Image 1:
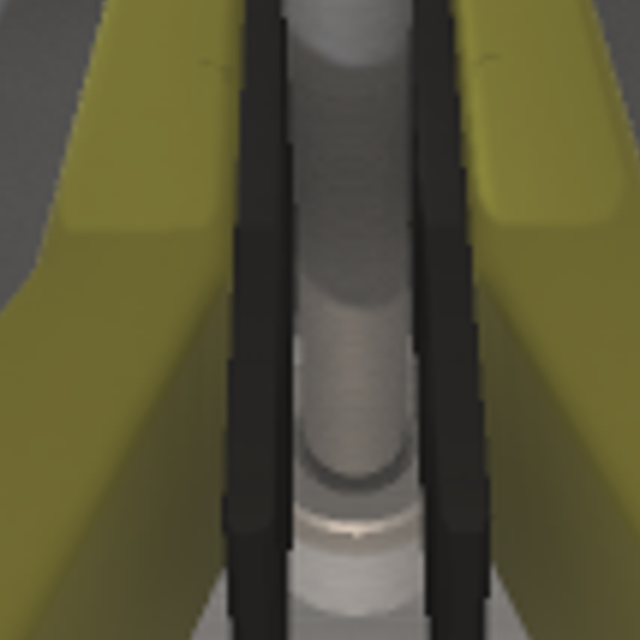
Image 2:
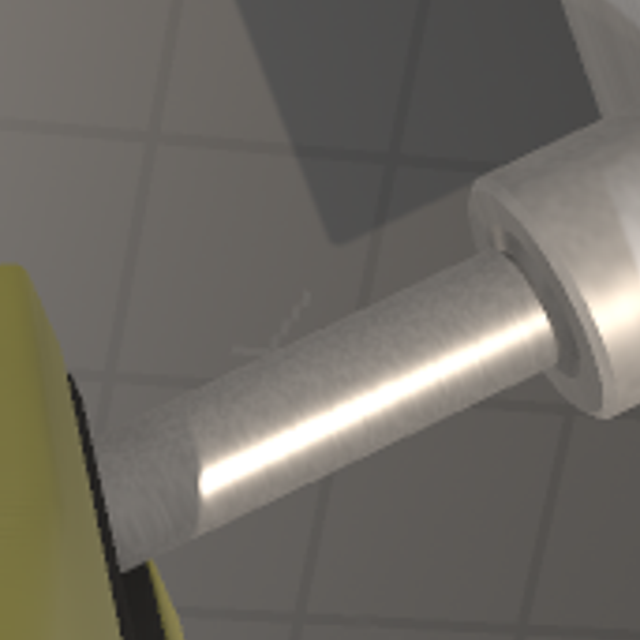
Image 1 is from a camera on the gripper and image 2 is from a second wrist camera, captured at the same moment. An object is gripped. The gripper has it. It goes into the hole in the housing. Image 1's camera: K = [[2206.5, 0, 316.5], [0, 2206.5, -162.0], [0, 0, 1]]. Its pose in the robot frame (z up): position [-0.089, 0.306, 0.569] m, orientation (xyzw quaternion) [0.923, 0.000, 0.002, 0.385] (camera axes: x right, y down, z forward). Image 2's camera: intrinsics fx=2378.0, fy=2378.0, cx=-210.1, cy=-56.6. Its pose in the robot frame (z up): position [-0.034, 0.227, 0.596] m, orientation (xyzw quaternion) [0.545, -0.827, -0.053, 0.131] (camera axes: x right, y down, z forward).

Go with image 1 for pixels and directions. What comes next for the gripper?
It's lined up and straight, so slide it straight in.
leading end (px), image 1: (355, 432)
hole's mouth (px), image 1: (355, 434)
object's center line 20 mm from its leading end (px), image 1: (351, 218)
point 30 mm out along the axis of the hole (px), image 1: (349, 90)
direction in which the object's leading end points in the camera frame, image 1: [0.02, 0.70, 0.71]
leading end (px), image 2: (529, 302)
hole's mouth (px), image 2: (533, 301)
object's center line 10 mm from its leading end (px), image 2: (317, 404)
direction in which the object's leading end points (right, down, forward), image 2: [0.91, -0.42, 0.05]
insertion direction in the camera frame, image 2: [0.91, -0.42, 0.05]
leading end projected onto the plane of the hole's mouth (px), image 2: (533, 301)
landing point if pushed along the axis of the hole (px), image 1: (355, 434)
